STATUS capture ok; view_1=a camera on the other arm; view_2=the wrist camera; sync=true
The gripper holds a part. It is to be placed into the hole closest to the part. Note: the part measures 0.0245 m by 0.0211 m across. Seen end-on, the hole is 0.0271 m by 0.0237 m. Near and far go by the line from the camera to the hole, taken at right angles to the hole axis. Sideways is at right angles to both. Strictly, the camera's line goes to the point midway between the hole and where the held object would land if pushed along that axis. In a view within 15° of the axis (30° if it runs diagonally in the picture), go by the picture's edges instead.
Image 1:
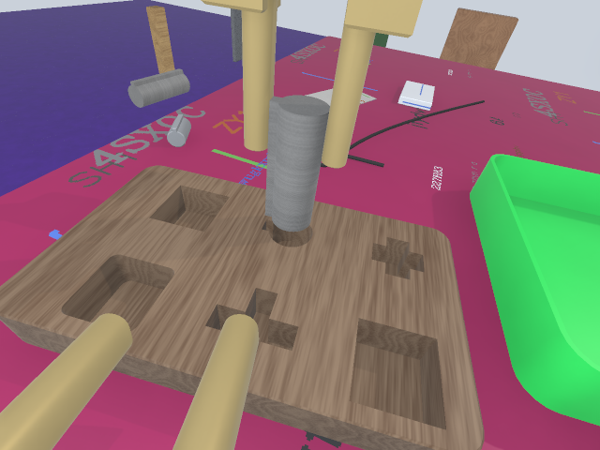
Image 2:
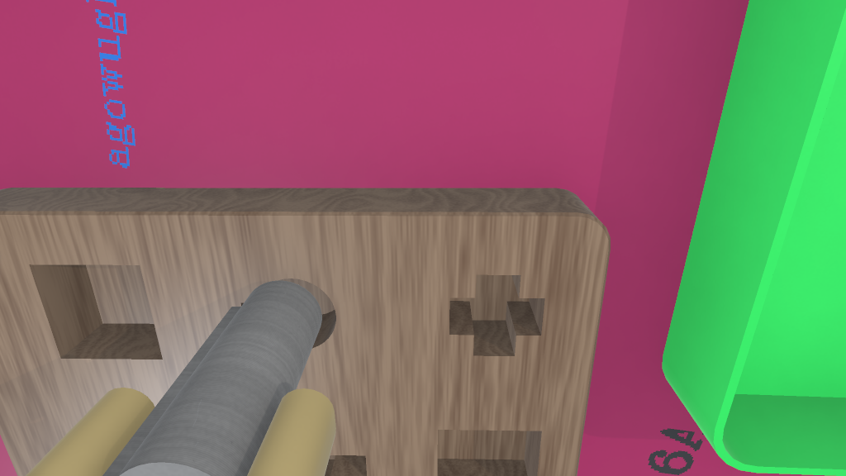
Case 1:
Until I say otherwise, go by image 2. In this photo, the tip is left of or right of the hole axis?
Left
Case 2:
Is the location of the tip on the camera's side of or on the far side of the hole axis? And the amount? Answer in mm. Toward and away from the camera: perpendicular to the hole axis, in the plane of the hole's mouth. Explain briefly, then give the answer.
Image 2: tip at [283, 314], hole at [295, 315]
Image 1: tip at [291, 218], hole at [290, 230]
Let g be the gap along the axis, d the offset away from image 2's camera, and s the offset to the right in image 2
s ≈ -2.9 mm
In image 2 it looks 1.2 mm out along the axis: 0.57 g + 0.82 d + 0.01 s = 1.2
In image 1 it looks 6.9 mm out along the axis: 0.72 g - 0.52 d - 0.46 s = 6.9
Solving: g = 5.9 mm, d = -2.6 mm
=> Camera's side, 2.6 mm
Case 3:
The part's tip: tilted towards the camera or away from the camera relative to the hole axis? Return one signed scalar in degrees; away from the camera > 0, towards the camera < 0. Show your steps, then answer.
Tip at [283, 314]
50 mm back along its center line: [205, 458]
If it were straight, that would be at [202, 459]
The difference has a component of 2.2 px towards the camera
At about 4.11 px/mm, that's 2.2 / 4.11 = 0.5 mm
Its rear end leans asin(0.5 / 50) = 1° that way, so its tip points away from the camera
=> 1
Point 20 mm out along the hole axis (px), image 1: [293, 202]
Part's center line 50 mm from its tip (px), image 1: [301, 130]
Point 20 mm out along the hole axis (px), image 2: [273, 356]
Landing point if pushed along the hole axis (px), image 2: [289, 304]
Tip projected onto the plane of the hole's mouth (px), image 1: [290, 226]
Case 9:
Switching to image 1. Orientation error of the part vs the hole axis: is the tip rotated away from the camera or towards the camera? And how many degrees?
0 degrees
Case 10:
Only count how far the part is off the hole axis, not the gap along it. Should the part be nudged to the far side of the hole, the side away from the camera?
No
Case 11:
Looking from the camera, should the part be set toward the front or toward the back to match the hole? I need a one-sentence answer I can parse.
It should be set toward the front.
